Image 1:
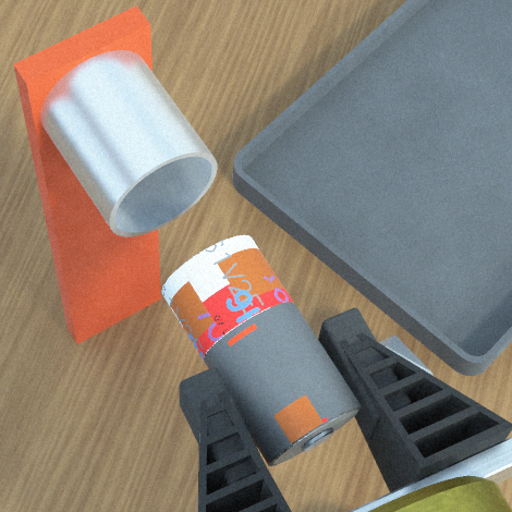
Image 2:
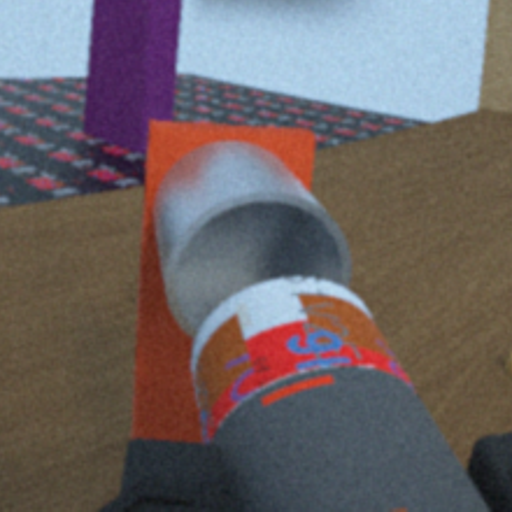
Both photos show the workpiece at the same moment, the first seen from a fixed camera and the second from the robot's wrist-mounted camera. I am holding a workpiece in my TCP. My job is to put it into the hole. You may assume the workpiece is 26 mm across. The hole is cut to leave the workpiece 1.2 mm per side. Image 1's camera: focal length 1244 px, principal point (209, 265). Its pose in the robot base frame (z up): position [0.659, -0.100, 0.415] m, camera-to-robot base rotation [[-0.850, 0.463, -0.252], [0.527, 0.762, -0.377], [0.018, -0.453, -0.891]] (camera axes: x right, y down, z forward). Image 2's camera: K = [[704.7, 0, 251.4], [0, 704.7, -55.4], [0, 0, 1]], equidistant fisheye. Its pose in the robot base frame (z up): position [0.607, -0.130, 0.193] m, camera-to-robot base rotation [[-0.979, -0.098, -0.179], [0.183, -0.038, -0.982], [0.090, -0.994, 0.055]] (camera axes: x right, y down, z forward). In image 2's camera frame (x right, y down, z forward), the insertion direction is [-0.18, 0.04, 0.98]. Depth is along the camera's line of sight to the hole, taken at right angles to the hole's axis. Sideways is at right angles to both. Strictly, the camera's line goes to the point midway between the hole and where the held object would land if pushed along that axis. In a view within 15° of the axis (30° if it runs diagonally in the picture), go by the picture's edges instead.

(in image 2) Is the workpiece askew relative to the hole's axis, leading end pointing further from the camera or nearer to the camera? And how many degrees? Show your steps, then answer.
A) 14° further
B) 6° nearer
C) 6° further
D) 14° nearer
Leading end at (284, 352)
20 mm back along its center line: (319, 446)
If it were straight, that would be at (323, 432)
The difference has a component of 12.0 px further from the camera
At about 6.07 px/mm, that's 12.0 / 6.07 = 2.0 mm
Its tail end leans asin(2.0 / 20) = 6° that way, so its leading end points nearer to the camera
Answer: B
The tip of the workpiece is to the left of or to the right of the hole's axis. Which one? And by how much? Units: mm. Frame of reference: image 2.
1.5 mm left
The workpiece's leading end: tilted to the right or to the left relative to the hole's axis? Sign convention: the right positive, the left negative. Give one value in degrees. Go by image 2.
+3
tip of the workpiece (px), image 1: (206, 265)
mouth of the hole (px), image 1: (164, 195)
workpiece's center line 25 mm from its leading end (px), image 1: (260, 349)
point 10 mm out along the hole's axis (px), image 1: (184, 225)
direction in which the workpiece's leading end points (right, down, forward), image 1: [-0.52, -0.81, 0.27]
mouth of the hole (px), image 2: (260, 279)
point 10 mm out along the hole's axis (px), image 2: (273, 305)
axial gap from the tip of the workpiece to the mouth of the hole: 21.3 mm
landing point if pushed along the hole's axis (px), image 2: (255, 290)
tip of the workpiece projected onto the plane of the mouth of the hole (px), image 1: (161, 200)
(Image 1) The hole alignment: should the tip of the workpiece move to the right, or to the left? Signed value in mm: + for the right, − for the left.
+1.2
